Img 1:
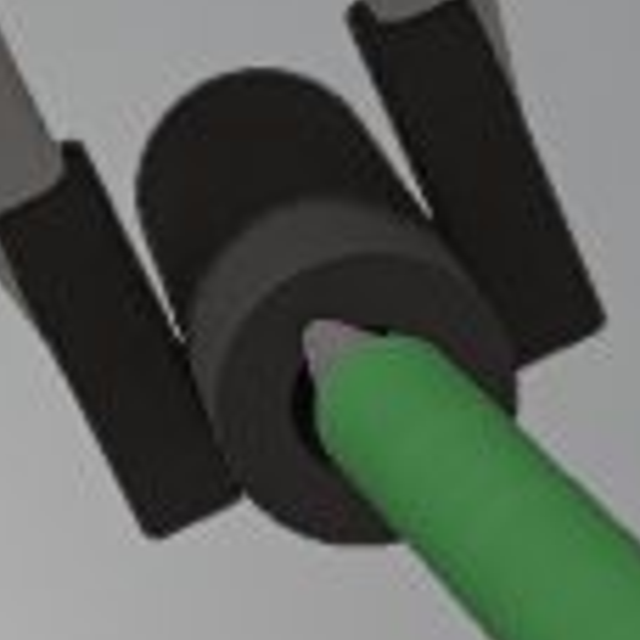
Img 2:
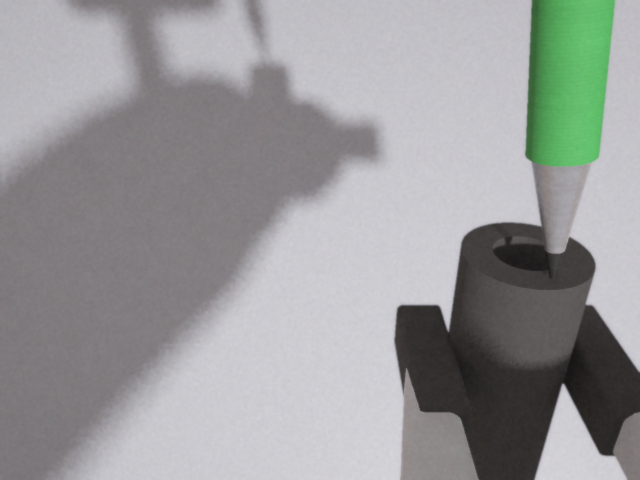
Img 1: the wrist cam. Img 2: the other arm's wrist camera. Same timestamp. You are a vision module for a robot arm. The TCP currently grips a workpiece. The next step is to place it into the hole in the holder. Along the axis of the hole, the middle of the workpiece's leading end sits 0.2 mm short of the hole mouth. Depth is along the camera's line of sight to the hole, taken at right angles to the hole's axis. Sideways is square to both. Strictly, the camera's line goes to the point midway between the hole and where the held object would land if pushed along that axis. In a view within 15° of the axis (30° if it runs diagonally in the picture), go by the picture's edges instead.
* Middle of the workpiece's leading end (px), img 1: x=302, y=318
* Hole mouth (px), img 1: x=368, y=403
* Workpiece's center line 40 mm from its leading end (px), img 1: x=565, y=592
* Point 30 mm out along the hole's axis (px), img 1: x=474, y=609
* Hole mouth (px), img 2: x=526, y=252
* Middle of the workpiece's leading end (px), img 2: x=552, y=277
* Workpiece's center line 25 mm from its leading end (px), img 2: x=568, y=60
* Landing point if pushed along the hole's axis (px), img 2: x=552, y=278
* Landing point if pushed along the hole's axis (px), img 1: x=302, y=317
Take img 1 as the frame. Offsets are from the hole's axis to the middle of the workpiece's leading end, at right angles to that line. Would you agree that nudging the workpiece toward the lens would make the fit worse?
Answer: Yes
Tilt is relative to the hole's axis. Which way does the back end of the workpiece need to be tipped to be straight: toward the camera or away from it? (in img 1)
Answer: The back end needs to be tipped toward the camera.
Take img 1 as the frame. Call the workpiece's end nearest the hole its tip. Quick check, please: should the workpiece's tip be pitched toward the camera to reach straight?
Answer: No
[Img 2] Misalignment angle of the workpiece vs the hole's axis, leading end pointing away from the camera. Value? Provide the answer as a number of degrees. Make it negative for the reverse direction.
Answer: 0
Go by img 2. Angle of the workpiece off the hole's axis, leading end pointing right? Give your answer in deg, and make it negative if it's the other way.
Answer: 8
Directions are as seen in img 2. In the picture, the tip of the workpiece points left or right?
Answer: right
